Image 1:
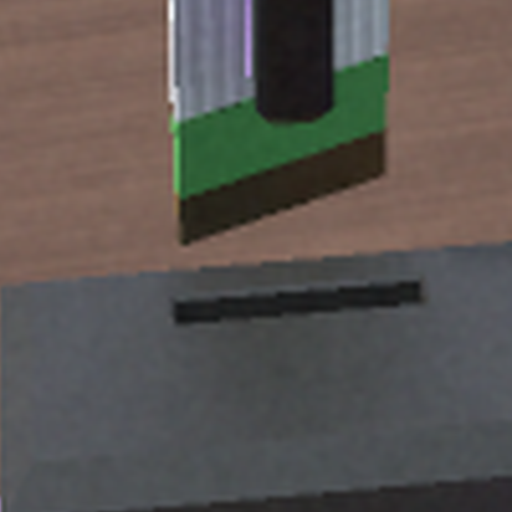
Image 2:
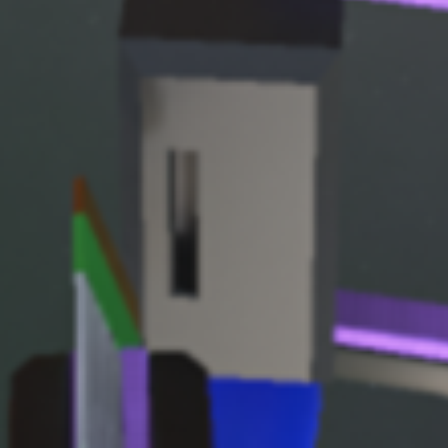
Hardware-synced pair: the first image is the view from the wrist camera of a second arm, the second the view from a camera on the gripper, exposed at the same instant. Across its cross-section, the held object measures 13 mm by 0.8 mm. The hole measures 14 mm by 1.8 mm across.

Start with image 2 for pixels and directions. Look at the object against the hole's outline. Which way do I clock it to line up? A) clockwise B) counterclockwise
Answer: A

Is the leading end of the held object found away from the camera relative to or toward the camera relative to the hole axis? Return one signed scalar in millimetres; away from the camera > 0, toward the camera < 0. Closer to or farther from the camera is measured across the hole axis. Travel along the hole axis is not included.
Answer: 1.1

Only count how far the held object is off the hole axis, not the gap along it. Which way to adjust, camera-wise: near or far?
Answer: Near.

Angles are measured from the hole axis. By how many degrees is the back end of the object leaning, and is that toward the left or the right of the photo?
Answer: 6.9°, toward the right.
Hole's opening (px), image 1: [300, 298]
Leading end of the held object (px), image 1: [282, 205]
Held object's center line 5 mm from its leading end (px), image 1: [282, 146]
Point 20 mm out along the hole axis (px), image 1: [293, 14]
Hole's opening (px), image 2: [183, 225]
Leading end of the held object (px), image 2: [106, 240]
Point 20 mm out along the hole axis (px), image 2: [162, 432]
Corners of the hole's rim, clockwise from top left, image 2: [170, 152], [194, 153], [195, 295], [172, 294]
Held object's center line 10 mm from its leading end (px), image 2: [109, 338]
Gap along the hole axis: 1.6 mm
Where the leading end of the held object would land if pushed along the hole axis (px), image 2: [108, 225]
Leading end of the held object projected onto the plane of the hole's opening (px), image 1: [282, 226]

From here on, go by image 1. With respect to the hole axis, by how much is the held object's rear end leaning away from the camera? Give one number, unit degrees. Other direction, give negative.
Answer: -6.9

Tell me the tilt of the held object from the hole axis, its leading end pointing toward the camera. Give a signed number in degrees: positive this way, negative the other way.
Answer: -6.9
